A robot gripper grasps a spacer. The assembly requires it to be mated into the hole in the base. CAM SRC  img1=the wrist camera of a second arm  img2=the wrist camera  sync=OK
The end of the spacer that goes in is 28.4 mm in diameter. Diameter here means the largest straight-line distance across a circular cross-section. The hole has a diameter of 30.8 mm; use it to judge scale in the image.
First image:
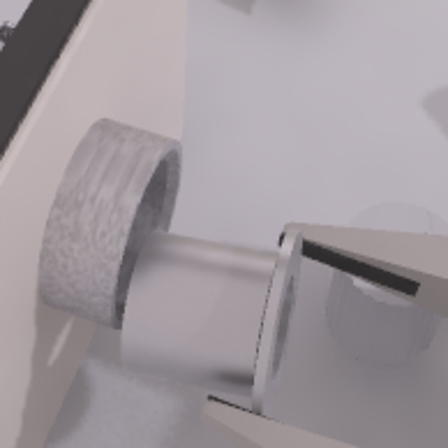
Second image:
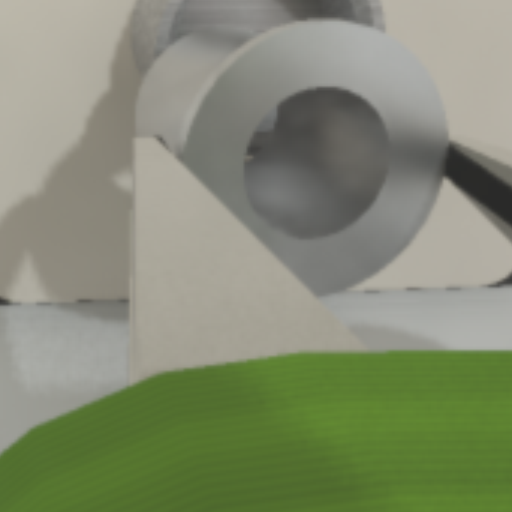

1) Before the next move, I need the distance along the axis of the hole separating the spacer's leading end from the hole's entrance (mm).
1.9 mm

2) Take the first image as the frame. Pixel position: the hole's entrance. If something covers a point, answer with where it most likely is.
(148,235)

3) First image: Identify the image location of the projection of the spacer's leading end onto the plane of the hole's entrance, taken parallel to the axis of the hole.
(132,298)

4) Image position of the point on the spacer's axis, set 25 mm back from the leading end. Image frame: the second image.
(305,157)

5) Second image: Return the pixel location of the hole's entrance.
(270,47)

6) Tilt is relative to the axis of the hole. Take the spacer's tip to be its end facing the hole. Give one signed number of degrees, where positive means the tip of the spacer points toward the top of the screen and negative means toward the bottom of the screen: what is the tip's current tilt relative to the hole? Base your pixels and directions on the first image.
-7.0

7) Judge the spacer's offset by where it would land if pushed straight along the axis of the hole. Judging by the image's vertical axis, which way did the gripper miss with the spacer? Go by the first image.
Down

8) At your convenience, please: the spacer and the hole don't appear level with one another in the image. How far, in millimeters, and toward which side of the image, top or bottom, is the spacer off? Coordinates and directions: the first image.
Toward the bottom, 12.6 mm

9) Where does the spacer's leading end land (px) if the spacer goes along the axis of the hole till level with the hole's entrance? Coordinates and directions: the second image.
(213,107)

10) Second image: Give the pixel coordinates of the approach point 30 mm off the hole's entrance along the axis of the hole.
(370,105)

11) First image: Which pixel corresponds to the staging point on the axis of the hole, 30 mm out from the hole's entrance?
(298,282)

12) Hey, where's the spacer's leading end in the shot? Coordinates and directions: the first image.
(141,301)

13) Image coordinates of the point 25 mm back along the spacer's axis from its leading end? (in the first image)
(268,326)

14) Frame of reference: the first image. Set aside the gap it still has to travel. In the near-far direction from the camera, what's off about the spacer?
It's too far from the camera.

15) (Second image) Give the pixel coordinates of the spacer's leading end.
(217,111)
